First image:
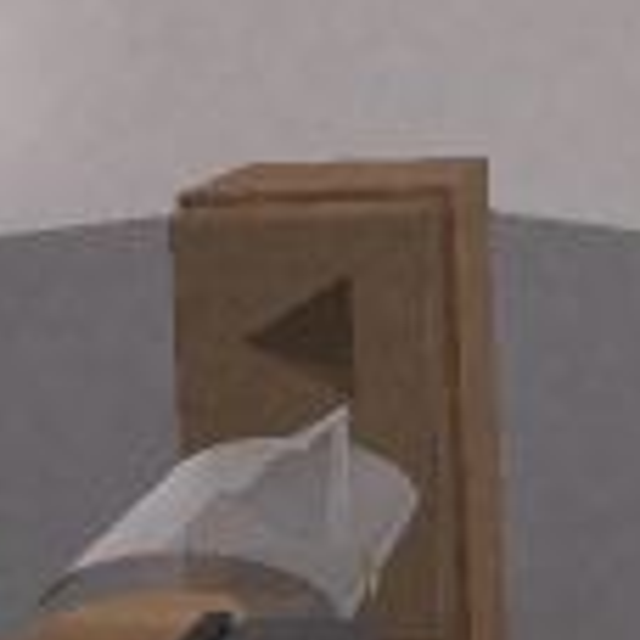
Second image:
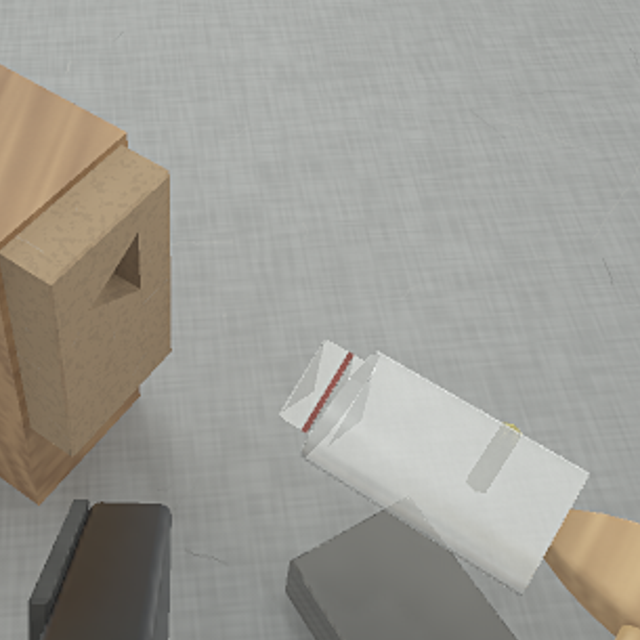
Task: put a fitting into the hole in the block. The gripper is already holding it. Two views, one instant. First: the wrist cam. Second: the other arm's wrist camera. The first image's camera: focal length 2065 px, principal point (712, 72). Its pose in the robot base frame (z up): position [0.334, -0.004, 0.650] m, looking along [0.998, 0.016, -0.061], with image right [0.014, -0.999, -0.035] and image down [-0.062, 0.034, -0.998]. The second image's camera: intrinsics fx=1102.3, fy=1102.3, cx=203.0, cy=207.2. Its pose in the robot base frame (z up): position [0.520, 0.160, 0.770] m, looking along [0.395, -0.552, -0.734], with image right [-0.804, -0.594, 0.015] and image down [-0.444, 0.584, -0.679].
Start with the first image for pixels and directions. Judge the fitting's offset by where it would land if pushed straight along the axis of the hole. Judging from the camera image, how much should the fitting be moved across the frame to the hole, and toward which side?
7.0 mm toward the left
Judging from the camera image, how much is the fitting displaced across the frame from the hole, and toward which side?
7.0 mm toward the right
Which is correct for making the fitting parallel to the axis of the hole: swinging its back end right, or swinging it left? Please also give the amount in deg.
0°
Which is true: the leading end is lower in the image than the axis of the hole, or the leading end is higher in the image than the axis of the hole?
Lower
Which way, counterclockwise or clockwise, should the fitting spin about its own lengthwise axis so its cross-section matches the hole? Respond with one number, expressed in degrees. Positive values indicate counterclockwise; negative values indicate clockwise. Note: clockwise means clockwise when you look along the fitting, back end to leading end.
3
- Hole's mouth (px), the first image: (315, 338)
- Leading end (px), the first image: (306, 476)
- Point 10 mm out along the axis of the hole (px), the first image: (300, 352)
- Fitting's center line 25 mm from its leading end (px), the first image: (256, 537)
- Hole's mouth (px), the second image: (123, 277)
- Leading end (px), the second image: (306, 381)
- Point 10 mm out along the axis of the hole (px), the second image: (162, 301)
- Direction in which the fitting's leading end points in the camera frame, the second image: [-0.80, -0.44, 0.39]
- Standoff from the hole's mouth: 40.0 mm
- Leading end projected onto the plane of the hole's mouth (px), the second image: (145, 285)
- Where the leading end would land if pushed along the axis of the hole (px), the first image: (367, 402)
